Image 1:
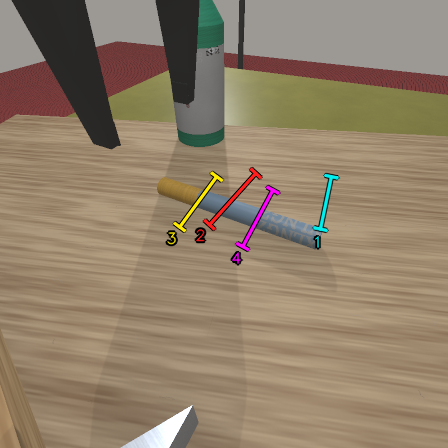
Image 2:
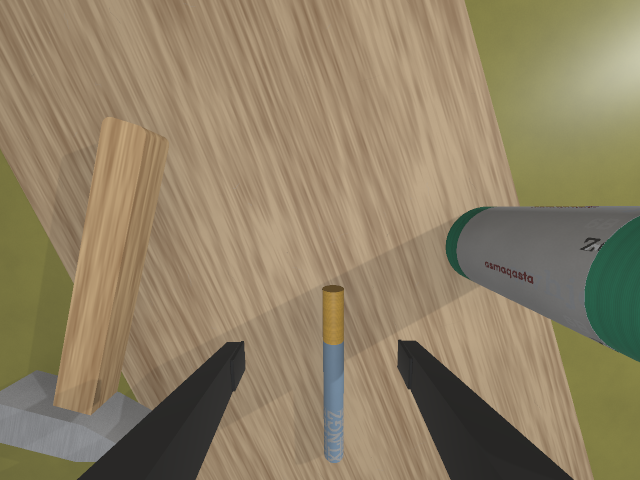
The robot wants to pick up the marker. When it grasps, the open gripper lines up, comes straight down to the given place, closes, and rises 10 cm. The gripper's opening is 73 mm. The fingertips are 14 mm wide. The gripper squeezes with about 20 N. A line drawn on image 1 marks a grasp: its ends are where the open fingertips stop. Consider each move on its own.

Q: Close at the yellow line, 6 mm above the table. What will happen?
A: It's held firmly, and lifts cleanly.

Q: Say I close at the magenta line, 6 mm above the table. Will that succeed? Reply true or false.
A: true
